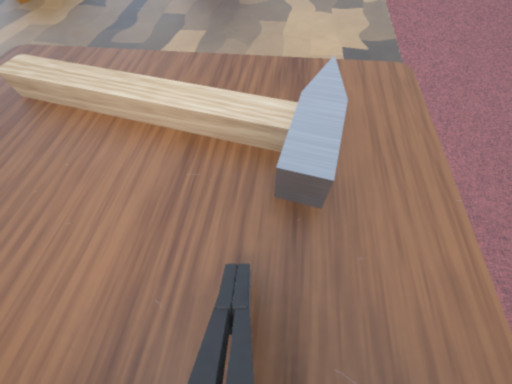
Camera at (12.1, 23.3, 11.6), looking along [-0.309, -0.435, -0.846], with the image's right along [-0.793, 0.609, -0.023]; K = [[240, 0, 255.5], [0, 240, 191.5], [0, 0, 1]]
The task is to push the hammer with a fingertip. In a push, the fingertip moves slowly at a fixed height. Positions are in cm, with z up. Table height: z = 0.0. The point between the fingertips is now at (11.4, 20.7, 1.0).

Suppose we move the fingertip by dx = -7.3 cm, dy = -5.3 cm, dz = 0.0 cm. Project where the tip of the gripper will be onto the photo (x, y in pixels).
(285, 131)

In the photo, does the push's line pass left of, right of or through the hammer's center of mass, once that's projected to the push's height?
Through it

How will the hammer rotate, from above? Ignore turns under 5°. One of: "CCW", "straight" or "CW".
straight

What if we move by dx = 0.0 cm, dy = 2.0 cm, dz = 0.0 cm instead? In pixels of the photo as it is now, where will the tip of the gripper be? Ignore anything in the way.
(266, 316)

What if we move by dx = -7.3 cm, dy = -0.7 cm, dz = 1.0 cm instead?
(347, 167)
